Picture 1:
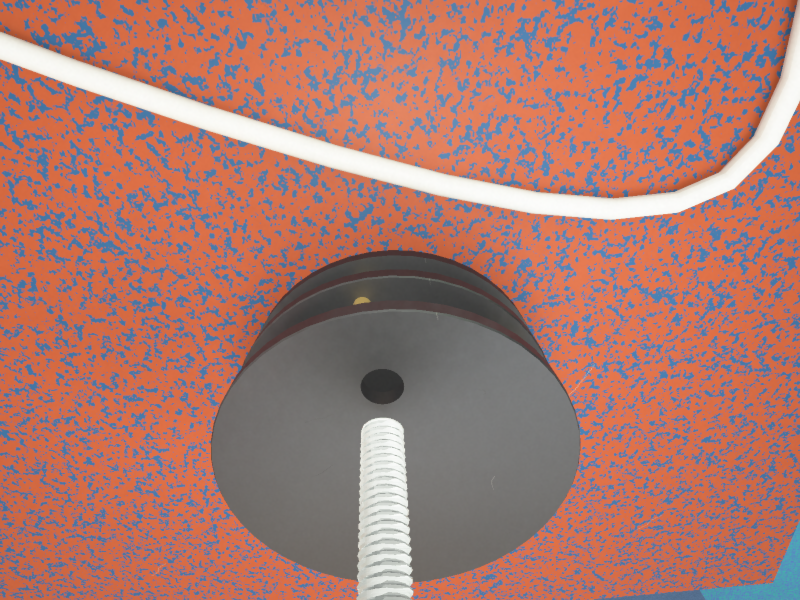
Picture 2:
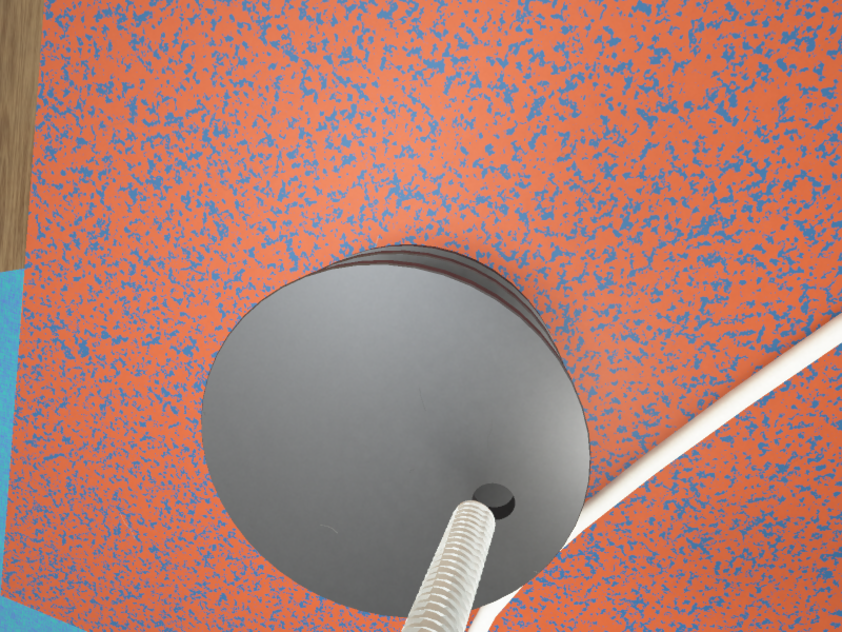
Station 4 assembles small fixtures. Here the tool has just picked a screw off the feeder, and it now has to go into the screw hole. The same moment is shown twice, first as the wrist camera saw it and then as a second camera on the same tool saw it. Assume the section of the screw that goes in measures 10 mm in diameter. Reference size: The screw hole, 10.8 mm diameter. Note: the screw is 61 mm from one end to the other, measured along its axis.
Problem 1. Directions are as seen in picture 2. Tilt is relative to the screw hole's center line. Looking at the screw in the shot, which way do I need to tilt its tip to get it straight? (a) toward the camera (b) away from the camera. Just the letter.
a
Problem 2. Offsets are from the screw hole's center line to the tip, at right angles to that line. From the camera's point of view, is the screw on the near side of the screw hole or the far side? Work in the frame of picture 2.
The near side.
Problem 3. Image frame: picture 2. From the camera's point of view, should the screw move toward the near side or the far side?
Toward the far side.
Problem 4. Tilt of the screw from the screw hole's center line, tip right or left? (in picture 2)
right
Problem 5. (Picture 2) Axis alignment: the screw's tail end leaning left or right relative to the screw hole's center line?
left
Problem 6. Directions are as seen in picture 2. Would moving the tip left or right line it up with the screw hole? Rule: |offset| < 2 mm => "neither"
right
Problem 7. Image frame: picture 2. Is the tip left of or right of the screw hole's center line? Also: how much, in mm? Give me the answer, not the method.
left, 4.5 mm
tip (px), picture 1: (382, 429)
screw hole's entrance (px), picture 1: (382, 386)
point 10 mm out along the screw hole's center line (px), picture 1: (381, 414)
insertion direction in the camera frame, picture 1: [-0.02, -0.43, 0.90]
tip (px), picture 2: (474, 518)
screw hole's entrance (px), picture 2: (493, 501)
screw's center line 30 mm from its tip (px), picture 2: (436, 623)
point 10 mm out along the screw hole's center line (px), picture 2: (494, 529)
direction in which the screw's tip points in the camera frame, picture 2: [0.33, -0.18, 0.93]
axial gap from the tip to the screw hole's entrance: 9.5 mm
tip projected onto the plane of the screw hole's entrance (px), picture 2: (475, 492)
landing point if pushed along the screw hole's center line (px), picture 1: (382, 403)
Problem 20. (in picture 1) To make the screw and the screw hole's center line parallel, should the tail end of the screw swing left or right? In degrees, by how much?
left, 2°
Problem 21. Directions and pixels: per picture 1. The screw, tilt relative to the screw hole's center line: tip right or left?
left
